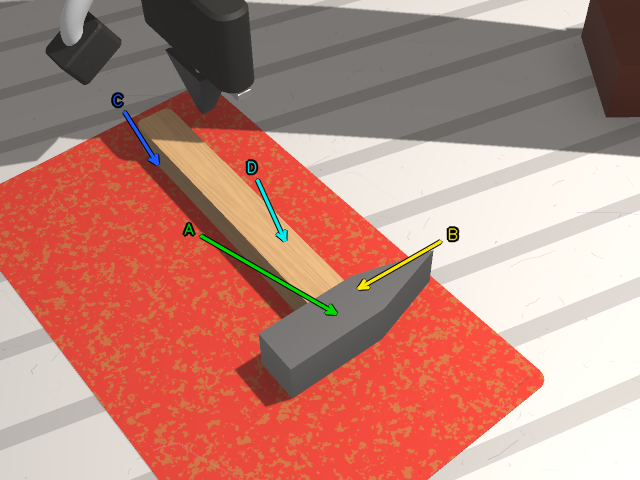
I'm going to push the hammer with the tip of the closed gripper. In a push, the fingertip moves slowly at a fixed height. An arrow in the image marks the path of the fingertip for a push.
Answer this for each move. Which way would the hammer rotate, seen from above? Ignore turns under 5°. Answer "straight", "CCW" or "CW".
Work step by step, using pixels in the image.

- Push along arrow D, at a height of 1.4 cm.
Center of mass: (329, 310)
Path: (257, 180) to (284, 240)
Looking along the push, its line passes 0.7 cm right of the center of mass.
Pushing on the right turns it counterclockwise.
Answer: CCW
